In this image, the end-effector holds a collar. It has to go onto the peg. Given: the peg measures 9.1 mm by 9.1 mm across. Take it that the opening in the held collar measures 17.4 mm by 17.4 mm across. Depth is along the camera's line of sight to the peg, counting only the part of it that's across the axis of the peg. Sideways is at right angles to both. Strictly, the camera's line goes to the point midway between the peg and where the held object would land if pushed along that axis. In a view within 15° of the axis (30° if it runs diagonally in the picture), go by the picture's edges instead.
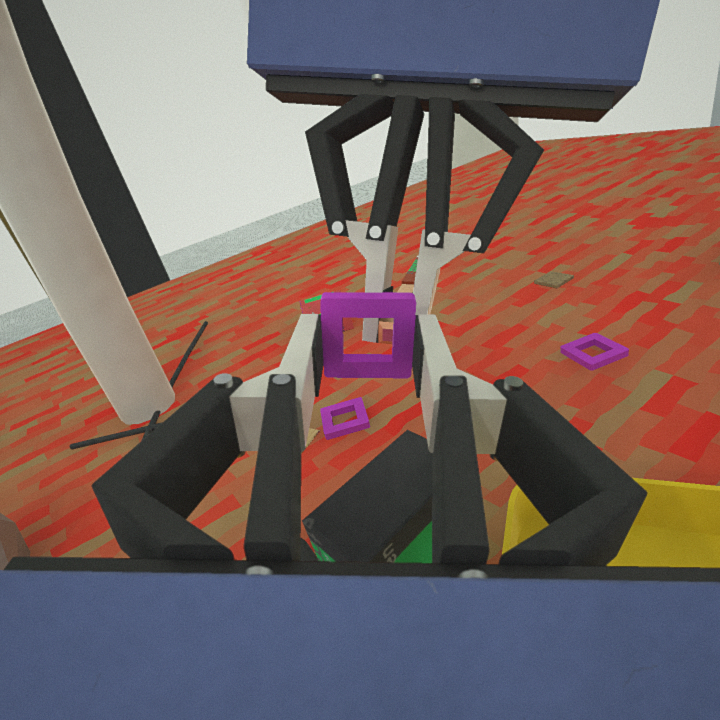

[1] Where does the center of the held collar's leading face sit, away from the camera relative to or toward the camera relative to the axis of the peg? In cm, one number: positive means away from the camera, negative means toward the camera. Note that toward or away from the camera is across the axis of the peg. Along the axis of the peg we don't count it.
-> -0.35
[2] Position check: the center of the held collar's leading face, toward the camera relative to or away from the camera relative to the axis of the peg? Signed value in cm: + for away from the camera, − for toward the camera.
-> -0.35
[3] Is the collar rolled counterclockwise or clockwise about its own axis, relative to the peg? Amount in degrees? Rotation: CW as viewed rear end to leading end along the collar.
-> clockwise, 1°
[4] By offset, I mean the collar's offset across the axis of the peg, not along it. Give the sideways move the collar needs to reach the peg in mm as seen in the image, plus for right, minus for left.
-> +7.1 mm
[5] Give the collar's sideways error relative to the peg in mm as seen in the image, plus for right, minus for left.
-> -7.1 mm
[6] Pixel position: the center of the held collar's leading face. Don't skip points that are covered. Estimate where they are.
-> (368, 333)
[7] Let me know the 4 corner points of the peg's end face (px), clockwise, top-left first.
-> (382, 328), (395, 329), (395, 341), (382, 340)
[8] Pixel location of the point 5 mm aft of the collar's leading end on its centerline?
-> (367, 340)
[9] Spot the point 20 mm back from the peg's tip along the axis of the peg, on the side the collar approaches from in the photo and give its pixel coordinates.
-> (378, 356)
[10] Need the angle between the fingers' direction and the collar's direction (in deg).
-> 0°
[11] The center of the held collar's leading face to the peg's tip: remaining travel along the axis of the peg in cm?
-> 1.55 cm
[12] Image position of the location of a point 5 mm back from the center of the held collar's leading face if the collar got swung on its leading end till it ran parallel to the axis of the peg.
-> (364, 338)
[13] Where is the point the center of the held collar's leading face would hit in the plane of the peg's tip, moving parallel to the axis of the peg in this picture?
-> (377, 318)
